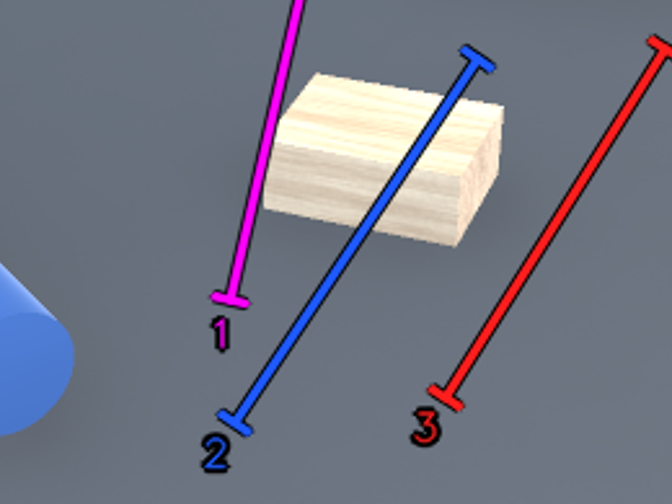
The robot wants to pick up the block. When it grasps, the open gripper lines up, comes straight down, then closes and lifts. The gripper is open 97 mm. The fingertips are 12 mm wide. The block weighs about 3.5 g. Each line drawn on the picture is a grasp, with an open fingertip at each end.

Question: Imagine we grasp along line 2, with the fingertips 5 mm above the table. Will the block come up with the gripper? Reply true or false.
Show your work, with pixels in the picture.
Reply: Open fingertips: (234, 422) and (477, 59)
Way in: clear.
The fingers overlap it by 5 mm from their tips.
Width at the pads: 20 mm
Once gripped, the pads press on it head-on.
Weight: about 3.5 g
Center of mass: (383, 157), 4 mm horizontally from the middle of where it's gripped
The pads can hold that.
Answer: true
